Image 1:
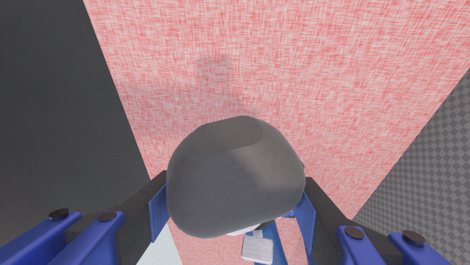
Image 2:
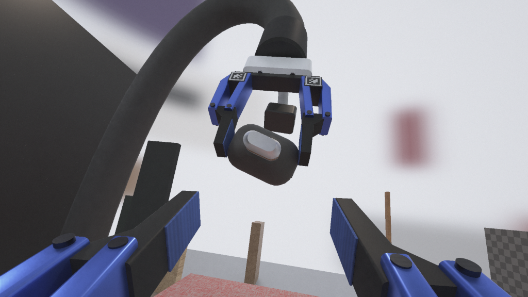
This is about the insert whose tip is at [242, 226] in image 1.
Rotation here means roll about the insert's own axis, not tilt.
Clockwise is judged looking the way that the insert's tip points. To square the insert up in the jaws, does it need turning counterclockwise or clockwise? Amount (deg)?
clockwise, 19°
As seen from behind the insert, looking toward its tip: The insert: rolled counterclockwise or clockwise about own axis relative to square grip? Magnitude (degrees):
counterclockwise, 19°
